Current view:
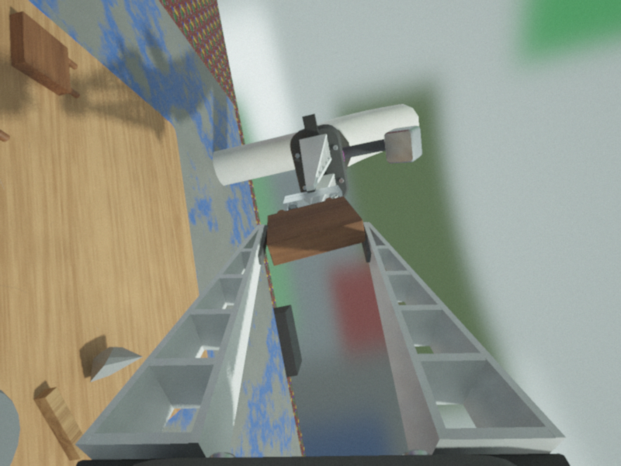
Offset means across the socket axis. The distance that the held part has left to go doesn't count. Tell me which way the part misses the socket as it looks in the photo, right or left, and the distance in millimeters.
Left, 5.9 millimeters
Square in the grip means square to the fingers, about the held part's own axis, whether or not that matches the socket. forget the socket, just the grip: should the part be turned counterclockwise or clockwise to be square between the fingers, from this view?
clockwise
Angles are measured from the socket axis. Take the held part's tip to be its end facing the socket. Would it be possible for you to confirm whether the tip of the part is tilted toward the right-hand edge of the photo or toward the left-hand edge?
It is tilted toward the left-hand edge.
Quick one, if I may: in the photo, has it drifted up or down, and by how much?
Up, 2.6 mm
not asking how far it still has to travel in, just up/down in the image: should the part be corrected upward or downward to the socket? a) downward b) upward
a
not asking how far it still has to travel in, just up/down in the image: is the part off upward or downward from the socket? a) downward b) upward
b
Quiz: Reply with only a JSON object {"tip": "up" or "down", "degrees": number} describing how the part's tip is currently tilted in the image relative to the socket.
{"tip": "up", "degrees": 5}
